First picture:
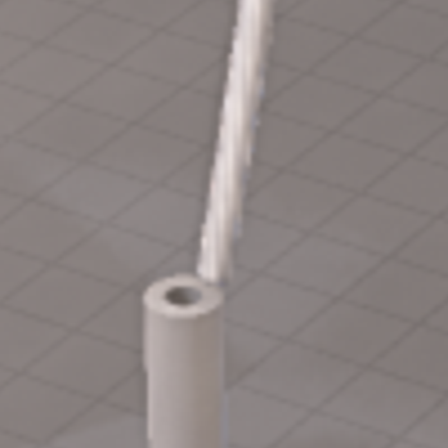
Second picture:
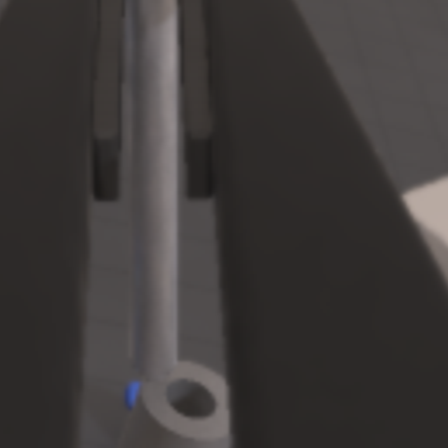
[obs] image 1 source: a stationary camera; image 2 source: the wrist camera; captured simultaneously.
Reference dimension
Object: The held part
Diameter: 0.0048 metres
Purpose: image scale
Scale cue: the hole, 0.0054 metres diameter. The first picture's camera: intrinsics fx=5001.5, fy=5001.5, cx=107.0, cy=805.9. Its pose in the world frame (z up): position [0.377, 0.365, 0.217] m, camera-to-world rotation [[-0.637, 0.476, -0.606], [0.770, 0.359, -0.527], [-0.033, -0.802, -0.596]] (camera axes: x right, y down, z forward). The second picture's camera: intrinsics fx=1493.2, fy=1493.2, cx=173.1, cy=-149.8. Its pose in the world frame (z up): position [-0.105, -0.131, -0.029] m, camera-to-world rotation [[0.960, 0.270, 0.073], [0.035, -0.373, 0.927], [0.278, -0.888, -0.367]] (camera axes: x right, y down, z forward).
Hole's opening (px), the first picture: (183, 296)
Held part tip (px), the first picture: (212, 286)
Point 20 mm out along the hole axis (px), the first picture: (180, 167)
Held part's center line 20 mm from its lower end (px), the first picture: (235, 146)
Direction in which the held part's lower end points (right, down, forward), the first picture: [-0.14, 0.91, 0.40]
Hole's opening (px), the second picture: (191, 398)
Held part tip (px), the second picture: (154, 374)
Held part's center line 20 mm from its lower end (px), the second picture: (153, 211)
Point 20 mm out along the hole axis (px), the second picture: (249, 243)
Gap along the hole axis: 0 mm
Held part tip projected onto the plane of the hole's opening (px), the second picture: (153, 376)
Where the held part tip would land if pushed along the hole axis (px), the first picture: (212, 288)
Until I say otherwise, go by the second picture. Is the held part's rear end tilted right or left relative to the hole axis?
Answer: Left
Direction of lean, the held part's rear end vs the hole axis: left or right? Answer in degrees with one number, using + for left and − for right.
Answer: 15.8
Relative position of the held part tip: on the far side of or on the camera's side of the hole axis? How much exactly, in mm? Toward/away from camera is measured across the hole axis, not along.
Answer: 1 mm to the far side
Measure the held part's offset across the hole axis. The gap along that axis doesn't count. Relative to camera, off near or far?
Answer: Far
